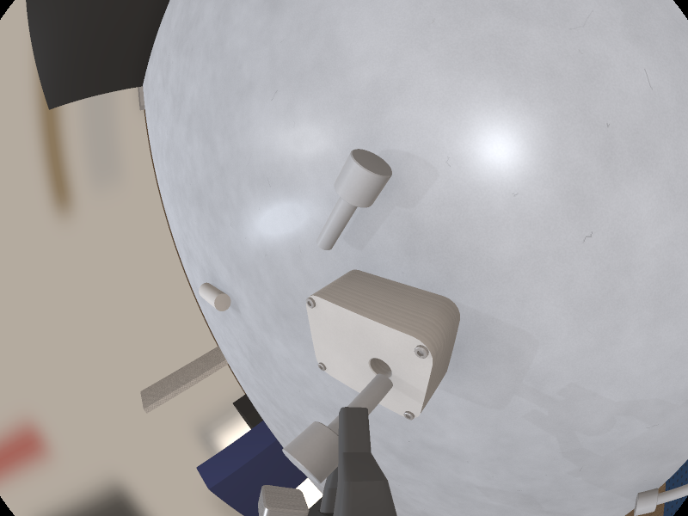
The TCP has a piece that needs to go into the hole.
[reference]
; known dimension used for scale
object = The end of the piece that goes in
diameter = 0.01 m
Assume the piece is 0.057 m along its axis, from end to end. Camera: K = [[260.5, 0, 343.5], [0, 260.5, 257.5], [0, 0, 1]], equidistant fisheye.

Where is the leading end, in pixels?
(384, 381)
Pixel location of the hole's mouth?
(380, 368)
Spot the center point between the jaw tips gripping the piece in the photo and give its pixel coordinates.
(347, 420)
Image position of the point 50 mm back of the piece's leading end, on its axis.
(312, 456)
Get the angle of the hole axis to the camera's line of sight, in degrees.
57 degrees
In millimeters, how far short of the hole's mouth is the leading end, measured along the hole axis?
2.9 mm
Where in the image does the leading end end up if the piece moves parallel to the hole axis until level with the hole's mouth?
(387, 377)
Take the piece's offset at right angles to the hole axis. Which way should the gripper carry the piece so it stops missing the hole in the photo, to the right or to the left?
It should carry it to the left.
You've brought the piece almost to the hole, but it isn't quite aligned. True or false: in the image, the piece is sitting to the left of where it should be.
False
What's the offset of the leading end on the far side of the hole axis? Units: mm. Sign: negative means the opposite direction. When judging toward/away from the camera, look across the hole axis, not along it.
+1.7
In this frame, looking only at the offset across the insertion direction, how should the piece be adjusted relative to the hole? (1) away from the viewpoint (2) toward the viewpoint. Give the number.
2
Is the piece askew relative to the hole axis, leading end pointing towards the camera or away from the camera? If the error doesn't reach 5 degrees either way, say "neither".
neither
